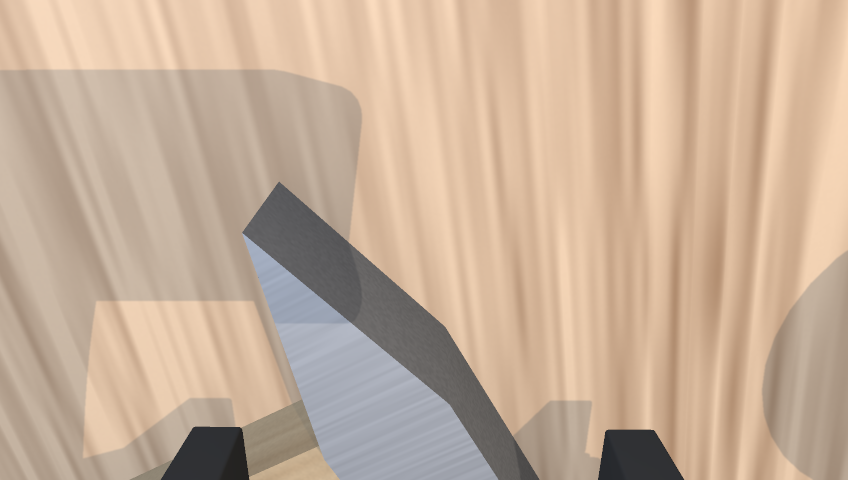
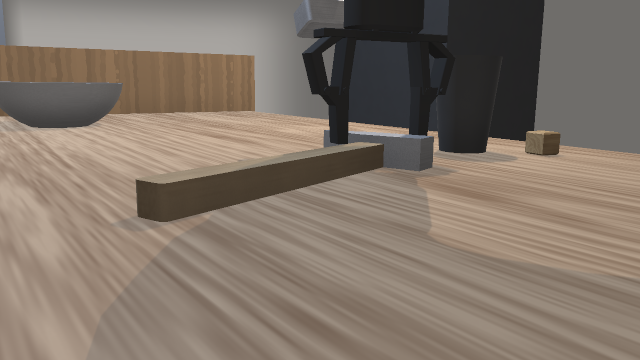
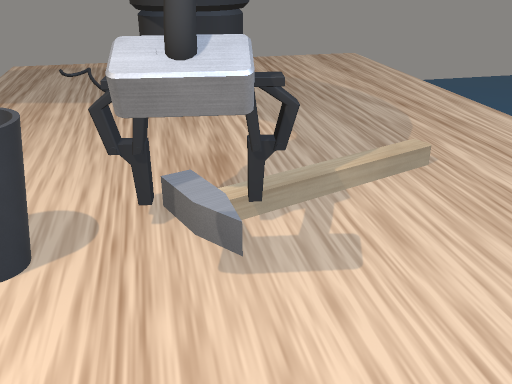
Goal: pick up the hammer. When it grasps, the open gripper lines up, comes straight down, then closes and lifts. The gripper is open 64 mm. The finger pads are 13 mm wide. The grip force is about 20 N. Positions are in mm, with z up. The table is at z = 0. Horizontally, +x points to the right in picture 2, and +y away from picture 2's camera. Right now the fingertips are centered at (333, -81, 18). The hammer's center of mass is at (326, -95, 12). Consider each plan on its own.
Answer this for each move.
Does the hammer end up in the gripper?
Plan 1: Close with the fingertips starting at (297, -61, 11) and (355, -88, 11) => No.
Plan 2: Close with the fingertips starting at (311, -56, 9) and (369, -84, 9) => No.
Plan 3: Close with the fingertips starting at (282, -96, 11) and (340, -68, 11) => Yes.
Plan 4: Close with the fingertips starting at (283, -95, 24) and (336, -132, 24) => No.
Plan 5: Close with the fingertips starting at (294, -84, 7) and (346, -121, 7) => Yes.
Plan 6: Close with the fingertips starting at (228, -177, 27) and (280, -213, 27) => No.
